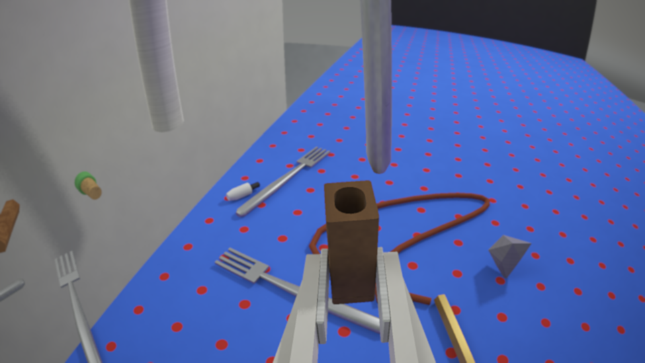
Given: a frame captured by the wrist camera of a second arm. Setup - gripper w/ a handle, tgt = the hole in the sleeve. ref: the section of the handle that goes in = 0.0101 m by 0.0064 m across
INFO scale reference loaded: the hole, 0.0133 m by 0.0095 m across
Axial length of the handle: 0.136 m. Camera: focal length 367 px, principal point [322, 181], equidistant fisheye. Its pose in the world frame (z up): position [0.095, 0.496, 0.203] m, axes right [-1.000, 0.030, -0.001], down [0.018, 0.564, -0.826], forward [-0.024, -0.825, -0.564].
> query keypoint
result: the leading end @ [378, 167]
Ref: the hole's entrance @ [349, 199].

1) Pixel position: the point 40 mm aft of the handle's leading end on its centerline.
[376, 28]
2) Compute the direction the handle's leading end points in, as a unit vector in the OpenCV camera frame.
[0.09, 0.78, 0.62]
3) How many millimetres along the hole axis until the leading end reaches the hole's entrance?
11.1 mm
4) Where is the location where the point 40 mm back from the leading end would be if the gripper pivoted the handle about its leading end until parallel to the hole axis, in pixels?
[379, 26]
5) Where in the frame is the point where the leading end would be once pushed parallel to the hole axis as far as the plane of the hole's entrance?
[377, 198]
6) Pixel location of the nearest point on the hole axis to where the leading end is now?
[349, 168]
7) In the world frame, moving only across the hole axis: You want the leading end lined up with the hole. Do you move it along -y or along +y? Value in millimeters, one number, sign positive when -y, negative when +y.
0.3
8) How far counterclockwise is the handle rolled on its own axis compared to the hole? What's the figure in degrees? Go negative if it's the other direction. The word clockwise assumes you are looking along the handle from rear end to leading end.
1
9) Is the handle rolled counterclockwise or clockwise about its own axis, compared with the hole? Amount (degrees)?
counterclockwise, 1 deg
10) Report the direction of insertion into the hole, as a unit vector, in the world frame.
[-0.06, -0.01, -1.00]
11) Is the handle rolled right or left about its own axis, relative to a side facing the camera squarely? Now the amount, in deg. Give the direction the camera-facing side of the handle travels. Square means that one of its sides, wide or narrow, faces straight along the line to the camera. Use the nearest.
right, 10 deg
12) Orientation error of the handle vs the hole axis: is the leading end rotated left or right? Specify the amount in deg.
right, 1 deg
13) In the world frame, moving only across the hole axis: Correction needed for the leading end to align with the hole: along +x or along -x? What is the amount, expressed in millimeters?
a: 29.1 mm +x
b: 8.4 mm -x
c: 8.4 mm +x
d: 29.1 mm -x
c
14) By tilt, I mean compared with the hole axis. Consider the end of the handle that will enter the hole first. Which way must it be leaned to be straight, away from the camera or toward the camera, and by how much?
Toward the camera, 3°
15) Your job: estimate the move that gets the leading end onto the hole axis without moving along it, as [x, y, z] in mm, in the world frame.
[8.4, -0.3, -0.5]
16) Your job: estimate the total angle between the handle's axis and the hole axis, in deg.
3 deg
